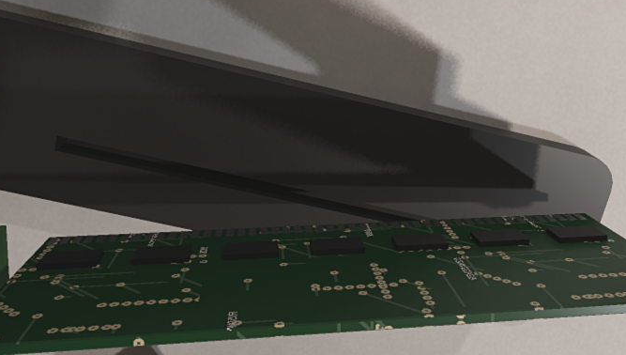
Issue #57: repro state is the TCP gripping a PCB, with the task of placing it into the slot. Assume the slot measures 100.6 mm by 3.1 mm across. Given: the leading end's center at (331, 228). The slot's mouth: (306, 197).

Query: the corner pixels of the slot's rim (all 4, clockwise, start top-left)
(63, 137), (533, 240), (529, 253), (60, 151)
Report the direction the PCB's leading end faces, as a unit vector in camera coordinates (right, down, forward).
[-0.13, -0.18, 0.97]
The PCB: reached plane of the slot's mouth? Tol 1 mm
No
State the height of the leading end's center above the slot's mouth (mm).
13 mm
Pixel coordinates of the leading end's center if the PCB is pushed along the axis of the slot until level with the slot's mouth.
(330, 204)
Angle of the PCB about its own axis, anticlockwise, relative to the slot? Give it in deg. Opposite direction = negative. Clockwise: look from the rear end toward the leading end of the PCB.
+14
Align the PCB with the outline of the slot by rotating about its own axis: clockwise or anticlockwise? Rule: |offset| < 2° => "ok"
Clockwise
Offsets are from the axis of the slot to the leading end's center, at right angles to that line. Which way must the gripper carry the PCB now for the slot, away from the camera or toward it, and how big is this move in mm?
Toward the camera, 1 mm.
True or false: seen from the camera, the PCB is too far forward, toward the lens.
False
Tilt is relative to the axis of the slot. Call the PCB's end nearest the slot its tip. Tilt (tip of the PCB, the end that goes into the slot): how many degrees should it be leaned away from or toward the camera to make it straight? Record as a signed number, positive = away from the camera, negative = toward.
-3°
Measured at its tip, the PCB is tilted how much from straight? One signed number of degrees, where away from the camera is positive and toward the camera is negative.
+3°
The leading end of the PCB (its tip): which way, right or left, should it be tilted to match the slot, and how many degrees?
Right, 5°
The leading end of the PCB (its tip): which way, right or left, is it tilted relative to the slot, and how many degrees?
Left, 5°
